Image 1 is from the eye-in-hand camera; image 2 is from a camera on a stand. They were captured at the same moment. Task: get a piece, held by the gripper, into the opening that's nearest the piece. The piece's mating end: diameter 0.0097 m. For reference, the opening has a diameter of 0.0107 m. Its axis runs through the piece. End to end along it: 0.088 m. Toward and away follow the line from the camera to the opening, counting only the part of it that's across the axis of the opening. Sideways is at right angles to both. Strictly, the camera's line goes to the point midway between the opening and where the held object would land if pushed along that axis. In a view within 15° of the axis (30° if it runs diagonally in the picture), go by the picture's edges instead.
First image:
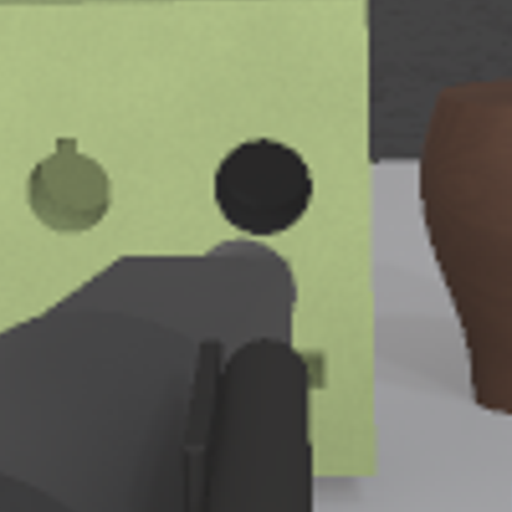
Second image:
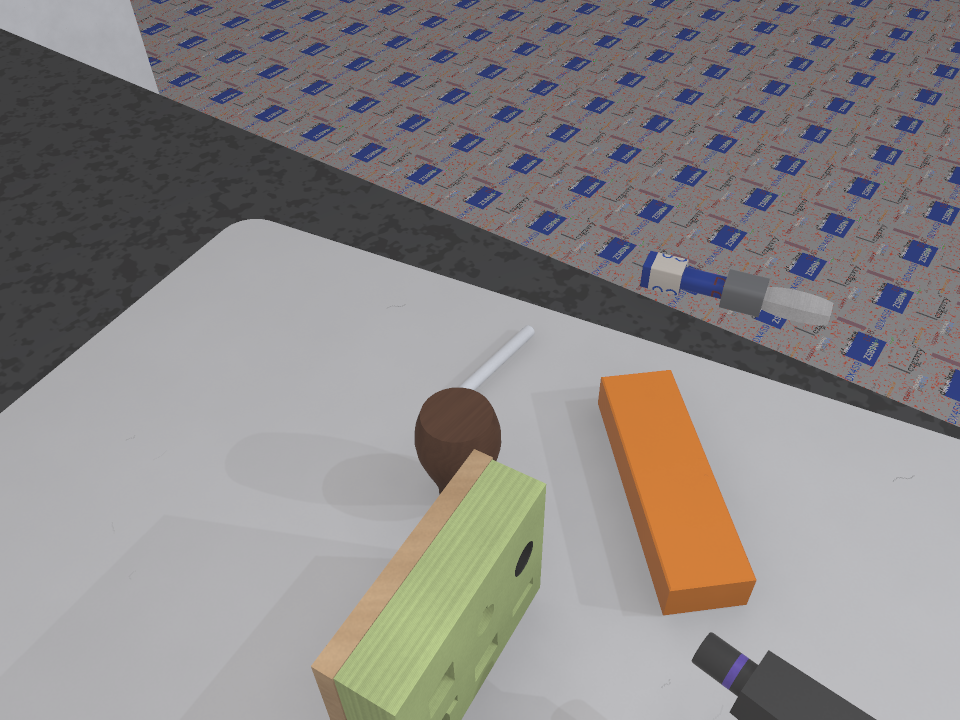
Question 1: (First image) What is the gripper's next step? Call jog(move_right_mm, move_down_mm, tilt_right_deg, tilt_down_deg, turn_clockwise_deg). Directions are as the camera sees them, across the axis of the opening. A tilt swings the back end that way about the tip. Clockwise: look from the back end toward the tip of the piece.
jog(0.7, 0.9, 11, -2, 0)
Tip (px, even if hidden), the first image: (245, 289)
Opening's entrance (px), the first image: (262, 187)
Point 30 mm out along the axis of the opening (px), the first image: (258, 243)
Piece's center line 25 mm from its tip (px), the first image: (178, 371)
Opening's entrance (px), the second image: (524, 558)
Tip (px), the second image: (701, 646)
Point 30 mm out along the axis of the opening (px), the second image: (619, 605)
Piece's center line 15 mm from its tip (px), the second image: (751, 683)
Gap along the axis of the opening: 5.4 cm
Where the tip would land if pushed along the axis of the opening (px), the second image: (523, 558)
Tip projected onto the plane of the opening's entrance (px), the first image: (256, 179)
